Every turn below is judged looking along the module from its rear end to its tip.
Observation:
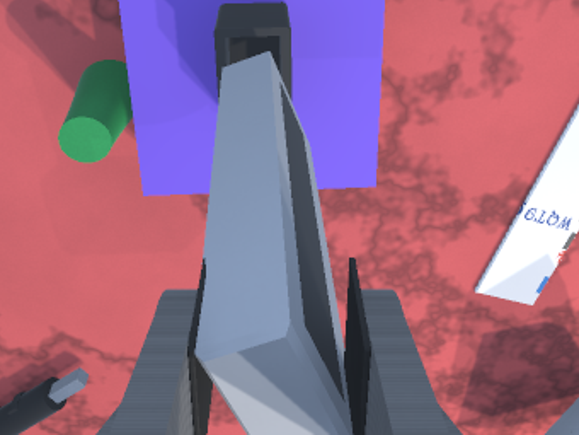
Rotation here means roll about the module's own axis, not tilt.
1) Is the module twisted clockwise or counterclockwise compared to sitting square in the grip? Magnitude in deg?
counterclockwise, 20.6°

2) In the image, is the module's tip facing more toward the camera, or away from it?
away

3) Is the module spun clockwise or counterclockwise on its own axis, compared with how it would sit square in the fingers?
counterclockwise
